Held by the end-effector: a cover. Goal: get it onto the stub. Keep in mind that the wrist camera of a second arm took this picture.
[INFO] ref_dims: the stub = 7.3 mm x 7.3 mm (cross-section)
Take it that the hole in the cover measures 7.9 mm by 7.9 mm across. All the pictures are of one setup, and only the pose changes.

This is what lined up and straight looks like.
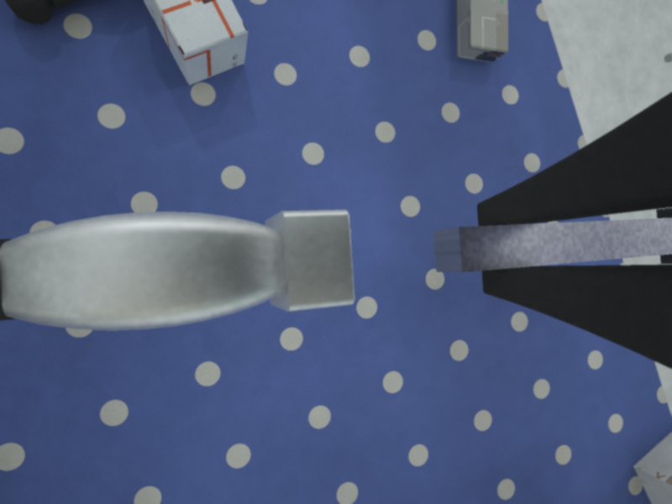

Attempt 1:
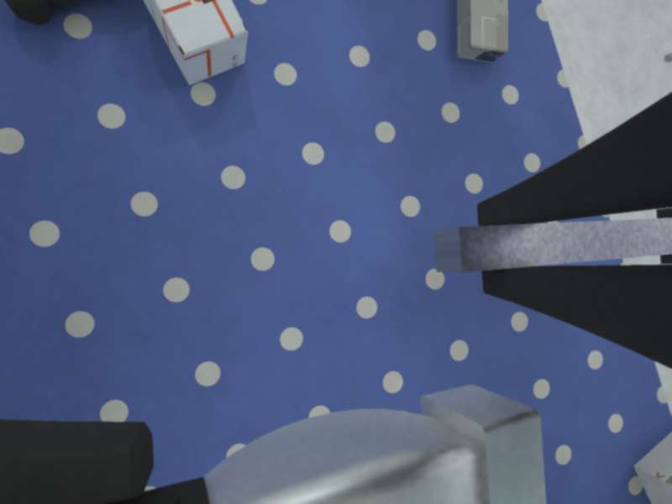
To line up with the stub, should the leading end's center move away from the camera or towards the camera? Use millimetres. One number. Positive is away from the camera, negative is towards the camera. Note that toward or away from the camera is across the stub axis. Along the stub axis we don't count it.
4
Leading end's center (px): (505, 442)

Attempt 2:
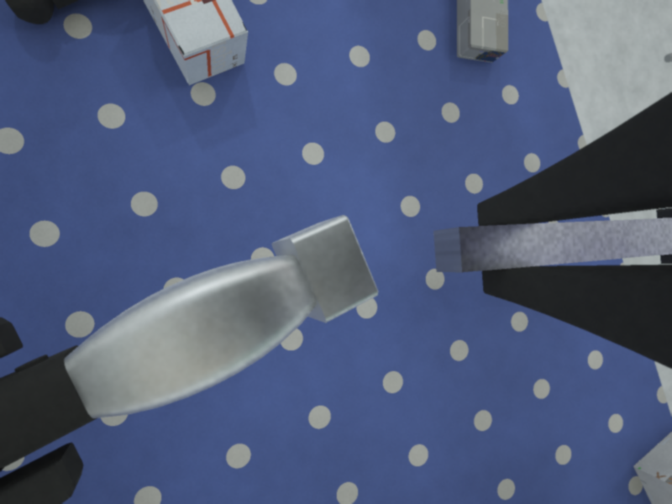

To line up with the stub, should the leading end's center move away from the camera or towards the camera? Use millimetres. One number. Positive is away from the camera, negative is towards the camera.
-4
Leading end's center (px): (347, 256)

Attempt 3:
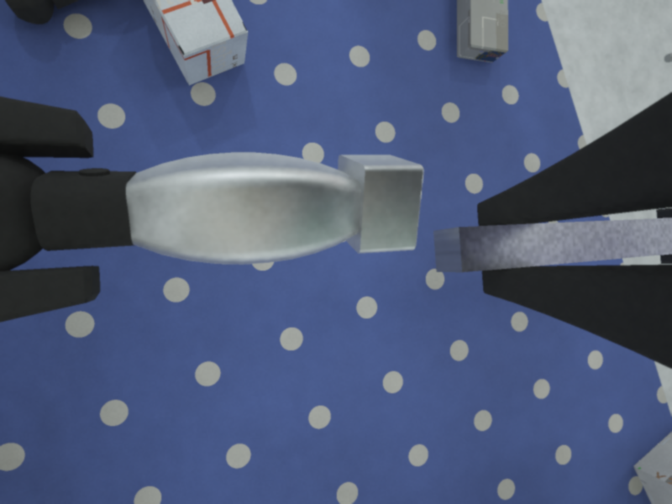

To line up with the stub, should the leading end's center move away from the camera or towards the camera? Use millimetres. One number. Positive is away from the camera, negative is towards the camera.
-1

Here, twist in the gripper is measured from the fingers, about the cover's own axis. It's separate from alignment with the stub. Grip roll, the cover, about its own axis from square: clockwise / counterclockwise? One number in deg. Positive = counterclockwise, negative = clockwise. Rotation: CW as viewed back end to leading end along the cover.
-21
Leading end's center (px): (402, 200)

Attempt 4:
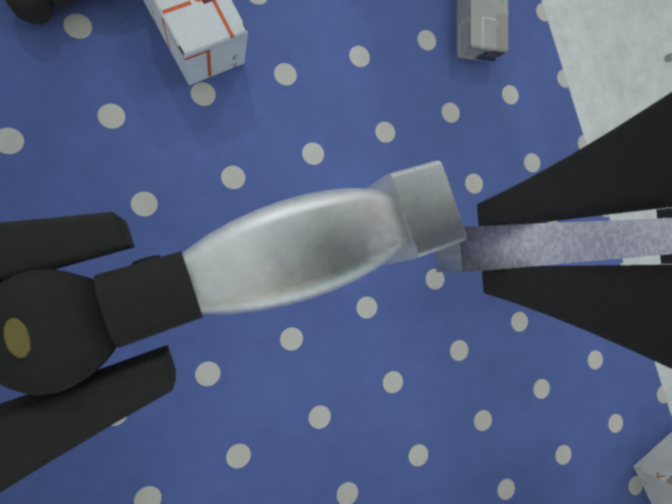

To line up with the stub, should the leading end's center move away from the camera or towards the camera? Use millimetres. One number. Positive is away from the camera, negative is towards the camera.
-1

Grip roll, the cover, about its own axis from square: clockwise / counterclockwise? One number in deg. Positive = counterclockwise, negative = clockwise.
7
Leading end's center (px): (432, 207)

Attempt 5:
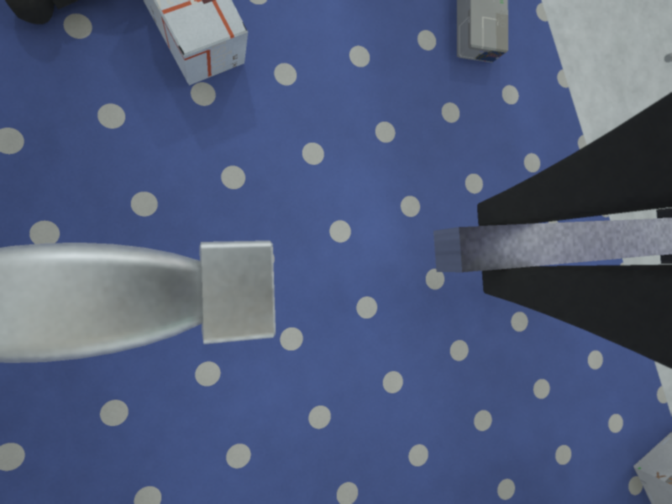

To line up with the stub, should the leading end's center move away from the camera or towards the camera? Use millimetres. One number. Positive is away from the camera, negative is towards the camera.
-3
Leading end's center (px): (266, 287)

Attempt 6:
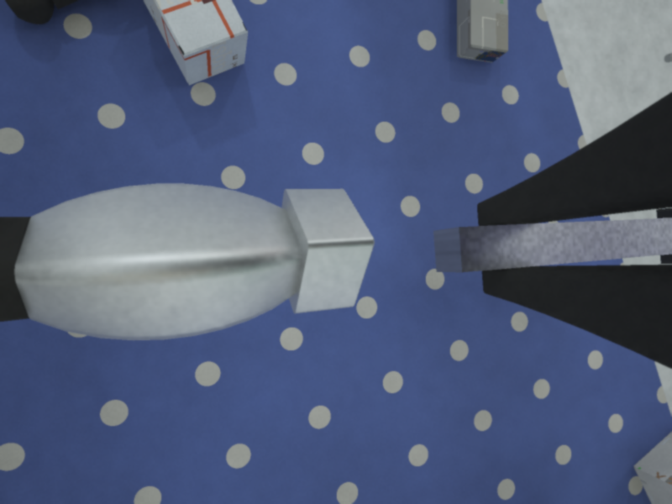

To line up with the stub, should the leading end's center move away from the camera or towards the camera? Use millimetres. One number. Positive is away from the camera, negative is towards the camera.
1
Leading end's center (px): (349, 247)

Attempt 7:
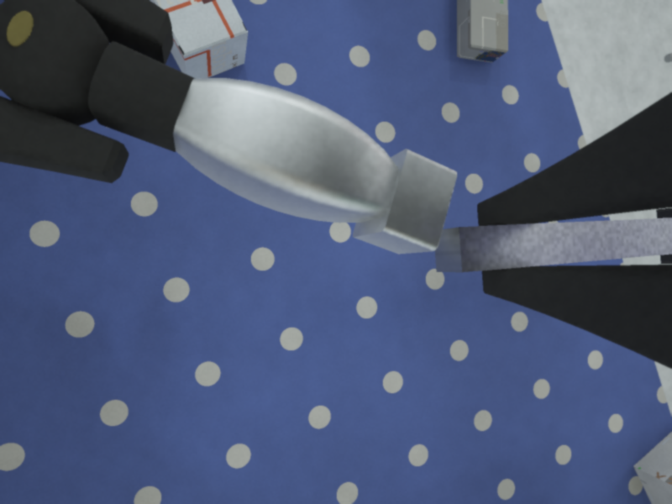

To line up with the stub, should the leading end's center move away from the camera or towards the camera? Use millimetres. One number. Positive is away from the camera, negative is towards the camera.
-1

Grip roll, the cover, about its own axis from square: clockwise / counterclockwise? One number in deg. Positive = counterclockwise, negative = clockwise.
0
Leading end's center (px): (426, 215)
